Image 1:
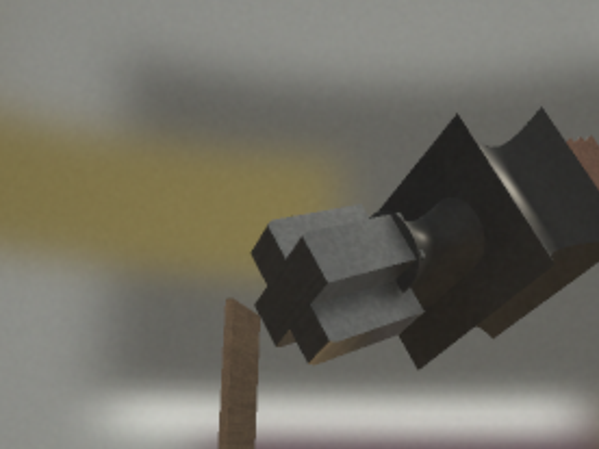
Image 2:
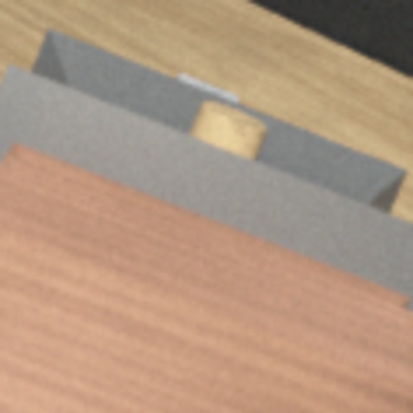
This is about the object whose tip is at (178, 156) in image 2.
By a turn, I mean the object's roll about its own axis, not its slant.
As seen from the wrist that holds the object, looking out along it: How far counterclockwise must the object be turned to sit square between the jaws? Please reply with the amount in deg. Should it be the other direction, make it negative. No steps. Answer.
20
